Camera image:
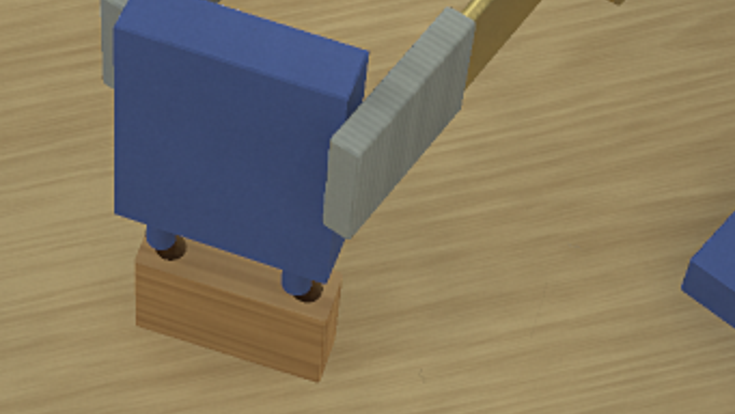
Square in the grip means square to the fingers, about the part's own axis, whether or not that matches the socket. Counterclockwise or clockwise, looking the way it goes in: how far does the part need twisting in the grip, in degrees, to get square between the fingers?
clockwise, 16 degrees
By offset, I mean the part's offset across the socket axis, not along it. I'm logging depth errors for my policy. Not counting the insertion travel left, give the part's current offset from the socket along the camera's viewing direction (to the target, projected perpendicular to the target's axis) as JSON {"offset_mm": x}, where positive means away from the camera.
{"offset_mm": -0.9}
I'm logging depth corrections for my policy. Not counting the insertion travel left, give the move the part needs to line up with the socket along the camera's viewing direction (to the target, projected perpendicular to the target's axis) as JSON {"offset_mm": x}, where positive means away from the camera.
{"offset_mm": 0.9}
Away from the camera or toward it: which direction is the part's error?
Toward the camera.
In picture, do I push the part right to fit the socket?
Yes
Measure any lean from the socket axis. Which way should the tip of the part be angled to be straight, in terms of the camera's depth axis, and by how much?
Away from the camera, 3°
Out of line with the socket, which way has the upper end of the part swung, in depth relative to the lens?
Away from the lens
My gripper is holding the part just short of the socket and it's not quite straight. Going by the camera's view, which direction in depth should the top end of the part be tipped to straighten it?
Toward the camera
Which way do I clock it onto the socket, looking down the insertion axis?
Counterclockwise
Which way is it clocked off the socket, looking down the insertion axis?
Clockwise
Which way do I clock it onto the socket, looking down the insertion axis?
Counterclockwise
